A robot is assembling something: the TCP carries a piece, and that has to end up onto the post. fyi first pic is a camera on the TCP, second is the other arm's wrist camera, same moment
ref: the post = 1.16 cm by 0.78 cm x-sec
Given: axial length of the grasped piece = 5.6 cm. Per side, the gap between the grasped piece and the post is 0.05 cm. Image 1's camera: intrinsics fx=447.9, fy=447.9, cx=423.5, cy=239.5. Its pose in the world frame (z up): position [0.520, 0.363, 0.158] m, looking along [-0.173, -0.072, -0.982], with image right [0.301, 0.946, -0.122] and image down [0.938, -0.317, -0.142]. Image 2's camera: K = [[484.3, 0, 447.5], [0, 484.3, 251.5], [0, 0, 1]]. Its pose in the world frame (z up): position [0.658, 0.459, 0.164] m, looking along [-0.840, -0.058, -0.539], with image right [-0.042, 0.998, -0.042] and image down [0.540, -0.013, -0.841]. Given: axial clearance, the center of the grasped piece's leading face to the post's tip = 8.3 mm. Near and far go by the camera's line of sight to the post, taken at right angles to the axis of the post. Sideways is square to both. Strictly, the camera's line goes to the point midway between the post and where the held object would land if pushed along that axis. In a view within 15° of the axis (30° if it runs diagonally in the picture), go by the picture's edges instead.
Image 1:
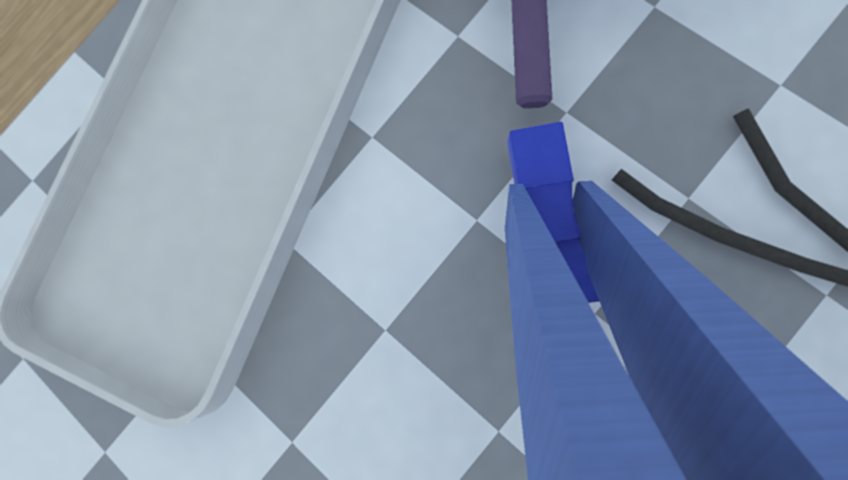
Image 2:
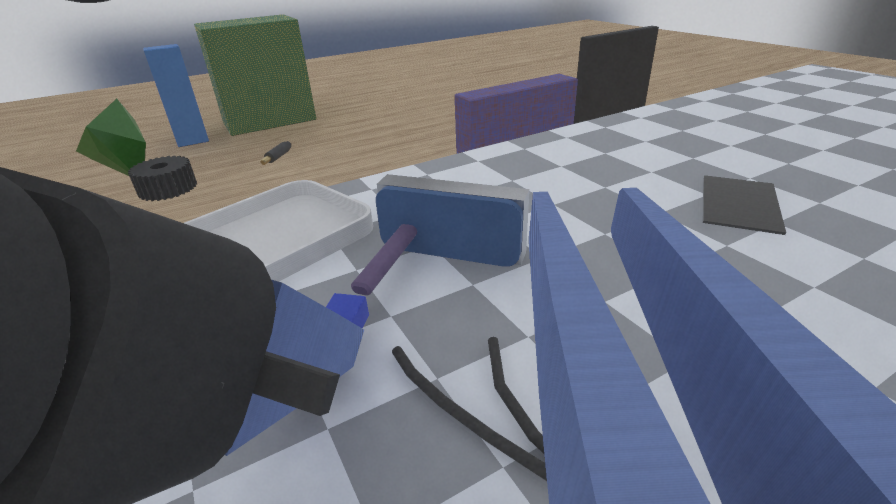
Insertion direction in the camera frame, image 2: [0.33, -0.52, 0.79]
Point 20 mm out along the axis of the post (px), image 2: (339, 315)
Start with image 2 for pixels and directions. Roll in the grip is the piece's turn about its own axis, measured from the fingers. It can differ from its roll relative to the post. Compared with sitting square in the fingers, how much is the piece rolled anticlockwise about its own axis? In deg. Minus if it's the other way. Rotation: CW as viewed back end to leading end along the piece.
8
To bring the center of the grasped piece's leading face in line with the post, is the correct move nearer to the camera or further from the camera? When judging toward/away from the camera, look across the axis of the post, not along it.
Nearer
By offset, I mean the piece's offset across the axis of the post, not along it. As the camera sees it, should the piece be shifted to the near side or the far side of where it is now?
the near side
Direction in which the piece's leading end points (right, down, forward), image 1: [-0.14, -0.98, 0.12]
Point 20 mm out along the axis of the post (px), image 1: (537, 164)
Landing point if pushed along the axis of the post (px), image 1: (532, 108)
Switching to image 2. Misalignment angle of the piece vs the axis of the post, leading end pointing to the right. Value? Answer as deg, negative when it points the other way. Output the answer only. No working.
-7
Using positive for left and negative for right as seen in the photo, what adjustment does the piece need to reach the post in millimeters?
+1 mm
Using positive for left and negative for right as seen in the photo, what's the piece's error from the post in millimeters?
-1 mm
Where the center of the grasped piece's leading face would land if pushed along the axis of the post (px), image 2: (359, 294)
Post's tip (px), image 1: (534, 105)
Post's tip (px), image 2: (359, 290)
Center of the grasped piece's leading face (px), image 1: (533, 132)
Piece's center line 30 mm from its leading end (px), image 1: (550, 222)
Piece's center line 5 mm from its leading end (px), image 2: (348, 310)
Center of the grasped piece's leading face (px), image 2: (351, 304)
